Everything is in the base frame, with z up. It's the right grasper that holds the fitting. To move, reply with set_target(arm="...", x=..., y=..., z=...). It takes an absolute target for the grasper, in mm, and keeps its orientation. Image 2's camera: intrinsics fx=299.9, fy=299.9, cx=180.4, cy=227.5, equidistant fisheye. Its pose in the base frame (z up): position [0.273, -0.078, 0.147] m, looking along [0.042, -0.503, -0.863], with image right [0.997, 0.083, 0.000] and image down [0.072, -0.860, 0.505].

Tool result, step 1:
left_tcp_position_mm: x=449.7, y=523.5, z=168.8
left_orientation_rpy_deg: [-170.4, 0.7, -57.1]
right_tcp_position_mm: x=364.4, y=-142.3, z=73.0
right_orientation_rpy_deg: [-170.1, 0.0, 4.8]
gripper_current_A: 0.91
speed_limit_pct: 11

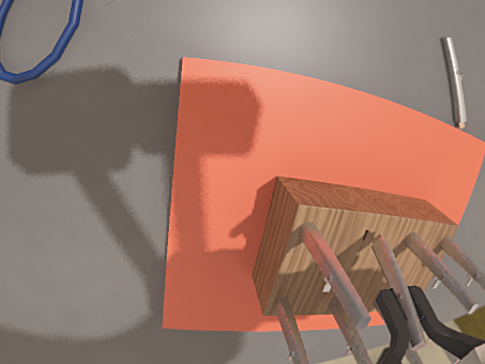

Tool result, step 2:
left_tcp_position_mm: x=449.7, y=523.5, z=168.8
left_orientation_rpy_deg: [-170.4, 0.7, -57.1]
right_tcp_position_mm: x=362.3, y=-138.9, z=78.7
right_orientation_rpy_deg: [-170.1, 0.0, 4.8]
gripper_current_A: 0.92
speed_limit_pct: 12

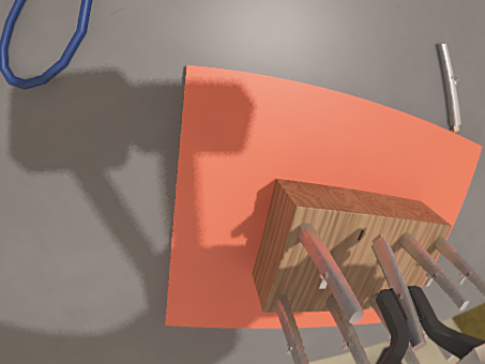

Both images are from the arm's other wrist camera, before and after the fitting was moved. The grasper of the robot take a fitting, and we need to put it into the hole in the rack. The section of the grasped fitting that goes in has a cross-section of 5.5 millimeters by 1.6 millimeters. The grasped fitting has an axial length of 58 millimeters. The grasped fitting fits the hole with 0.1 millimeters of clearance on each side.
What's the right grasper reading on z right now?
78.7
